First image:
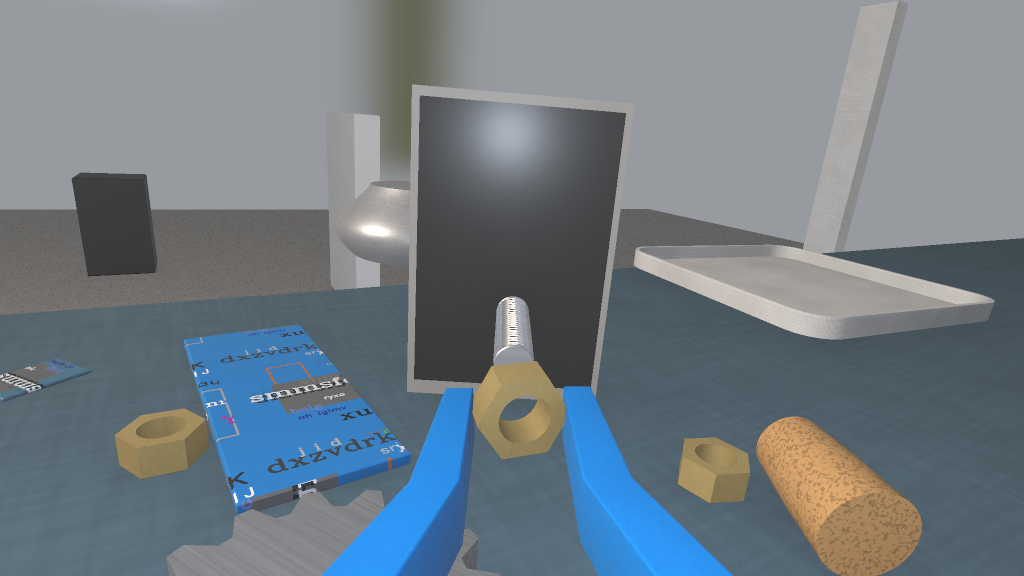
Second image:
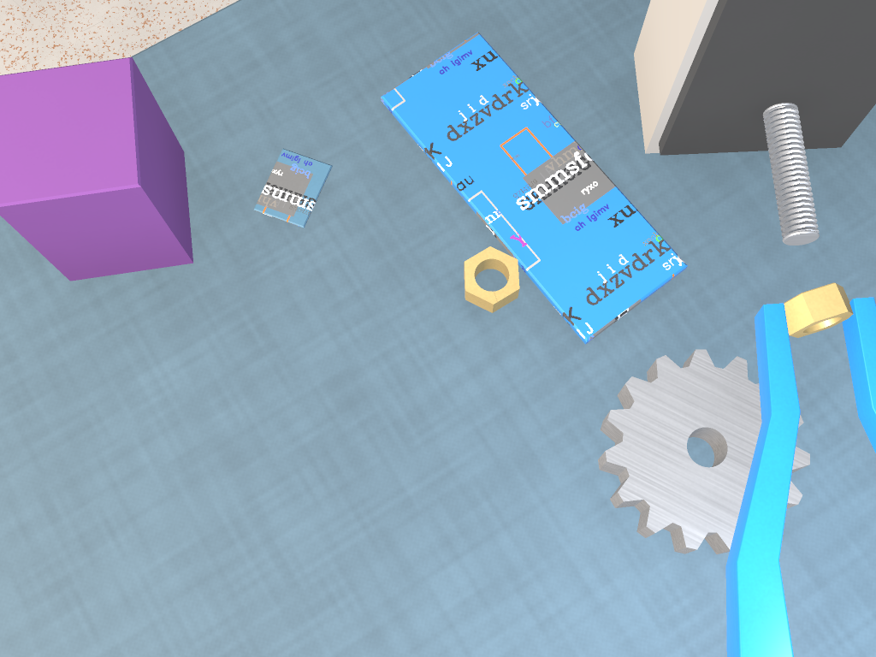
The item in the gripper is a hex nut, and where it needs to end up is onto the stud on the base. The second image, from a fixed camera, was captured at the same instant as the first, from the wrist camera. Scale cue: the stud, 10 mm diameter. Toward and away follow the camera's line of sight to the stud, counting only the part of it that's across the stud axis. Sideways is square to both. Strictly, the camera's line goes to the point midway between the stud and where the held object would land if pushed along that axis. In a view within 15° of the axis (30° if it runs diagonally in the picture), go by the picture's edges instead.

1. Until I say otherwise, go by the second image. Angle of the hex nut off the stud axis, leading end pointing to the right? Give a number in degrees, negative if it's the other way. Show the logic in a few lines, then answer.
Leading end at [809, 296]
10 mm back along its center line: [824, 330]
If it were straight, that would be at [815, 331]
The difference has a component of 9.1 px to the right
At about 4.01 px/mm, that's 9.1 / 4.01 = 2.3 mm
Its back end leans asin(2.3 / 10) = 13° that way, so its leading end points to the left
Answer: -13

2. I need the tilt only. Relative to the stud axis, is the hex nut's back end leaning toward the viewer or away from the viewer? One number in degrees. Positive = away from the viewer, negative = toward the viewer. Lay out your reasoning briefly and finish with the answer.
Leading end at [809, 296]
10 mm back along its center line: [824, 330]
If it were straight, that would be at [815, 331]
The difference has a component of 1.0 px away from the viewer
At about 0.98 px/mm, that's 1.0 / 0.98 = 1.0 mm
Its back end leans asin(1.0 / 10) = 6° that way, so its leading end points toward the viewer
Answer: 6
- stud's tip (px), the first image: [513, 364]
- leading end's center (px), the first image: [513, 398]
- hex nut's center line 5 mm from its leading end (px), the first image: [520, 410]
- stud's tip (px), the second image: [801, 239]
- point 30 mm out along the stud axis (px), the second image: [818, 343]
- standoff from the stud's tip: 16.6 mm
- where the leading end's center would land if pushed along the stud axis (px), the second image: [800, 239]
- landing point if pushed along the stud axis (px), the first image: [513, 365]
